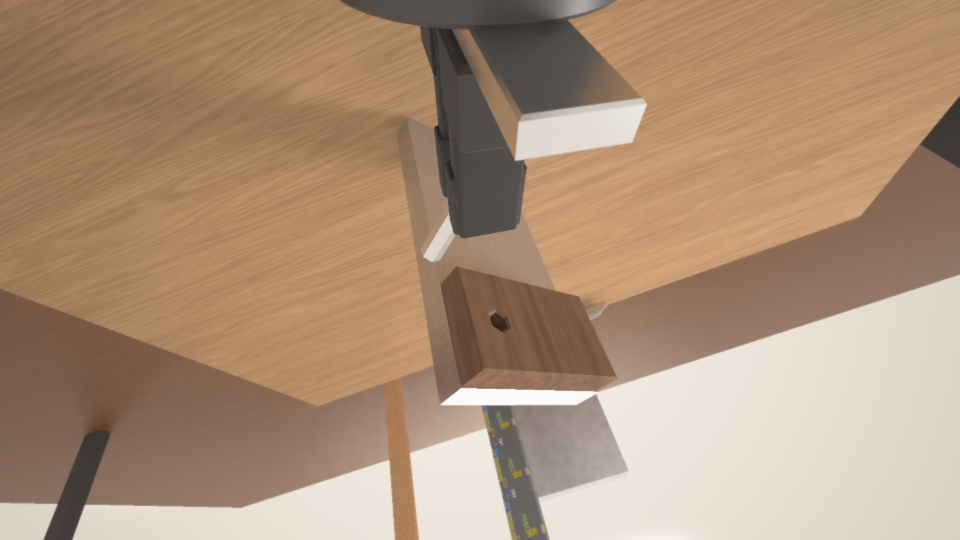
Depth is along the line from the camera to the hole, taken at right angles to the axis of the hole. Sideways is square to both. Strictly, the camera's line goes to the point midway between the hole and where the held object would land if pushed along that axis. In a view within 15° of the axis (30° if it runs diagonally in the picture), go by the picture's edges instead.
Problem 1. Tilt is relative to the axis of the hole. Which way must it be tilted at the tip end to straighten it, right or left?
left

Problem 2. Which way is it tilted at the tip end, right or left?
right

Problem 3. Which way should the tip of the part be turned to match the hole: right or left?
Left

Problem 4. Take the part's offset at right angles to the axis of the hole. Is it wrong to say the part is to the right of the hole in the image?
Yes

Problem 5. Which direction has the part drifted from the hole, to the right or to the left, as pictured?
It has drifted to the left.

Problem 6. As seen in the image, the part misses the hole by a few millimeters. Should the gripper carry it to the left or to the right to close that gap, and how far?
To the right, 33.4 mm

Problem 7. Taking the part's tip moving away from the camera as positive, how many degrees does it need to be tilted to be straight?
7°
